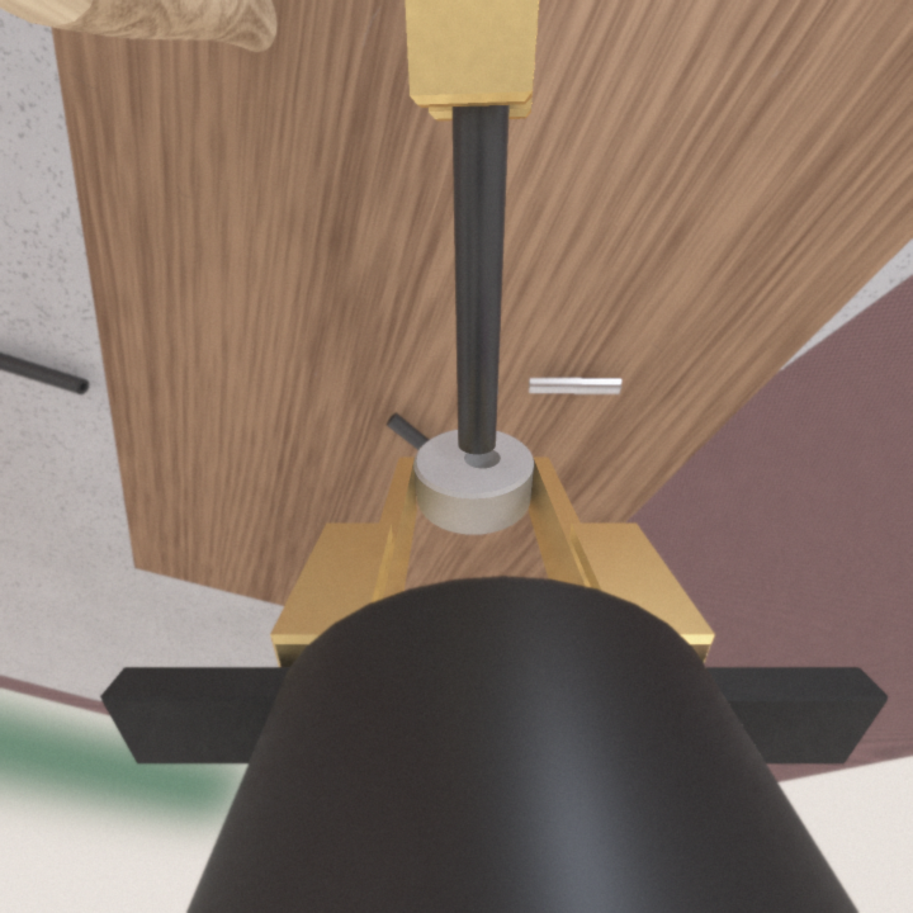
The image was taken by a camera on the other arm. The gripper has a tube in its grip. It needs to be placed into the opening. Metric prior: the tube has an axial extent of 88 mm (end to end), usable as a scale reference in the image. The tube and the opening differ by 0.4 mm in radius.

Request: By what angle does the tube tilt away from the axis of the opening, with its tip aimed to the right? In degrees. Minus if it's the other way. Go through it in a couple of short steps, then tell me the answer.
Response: Tip at [476, 444]
50 mm back along its center line: [478, 260]
If it were straight, that would be at [477, 261]
The difference has a component of 1.9 px to the right
At about 4.33 px/mm, that's 1.9 / 4.33 = 0.4 mm
Its rear end leans asin(0.4 / 50) = 0° that way
Answer: 0

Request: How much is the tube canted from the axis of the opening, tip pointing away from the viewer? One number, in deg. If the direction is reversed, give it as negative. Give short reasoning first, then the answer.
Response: If it were straight, the tube would be seen about 57° from end-on
It's seen about 59° from end-on
Its rear end leans 59 - 57 = 2° away from the viewer, so its tip points toward the viewer
Answer: -2

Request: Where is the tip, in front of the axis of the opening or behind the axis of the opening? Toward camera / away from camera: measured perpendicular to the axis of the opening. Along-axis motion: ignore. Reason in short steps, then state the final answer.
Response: Tip at [476, 444], opening at [482, 457]
Gap along the axis ≈ 11.4 mm
Pushed straight in, it lands at [476, 474]
Its miss has a component of 17.1 px toward the viewer
Scale that way ≈ 1.8 px/mm
Offset = 17.1 / 1.8 = 9.5 mm
Answer: In front

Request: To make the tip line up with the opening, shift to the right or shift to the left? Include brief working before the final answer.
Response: Tip at [476, 444], opening at [482, 457]
Gap along the axis ≈ 11.4 mm
Pushed straight in, it lands at [476, 474]
Its miss has a component of 5.4 px to the left
Scale that way ≈ 3.08 px/mm
Offset = 5.4 / 3.08 = 1.8 mm
Answer: Right
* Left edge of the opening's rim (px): [464, 457]
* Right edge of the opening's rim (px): [500, 457]
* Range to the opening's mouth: 13.6 cm
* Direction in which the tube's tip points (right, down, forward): [0.02, 0.84, 0.54]
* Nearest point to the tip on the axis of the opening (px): [482, 428]
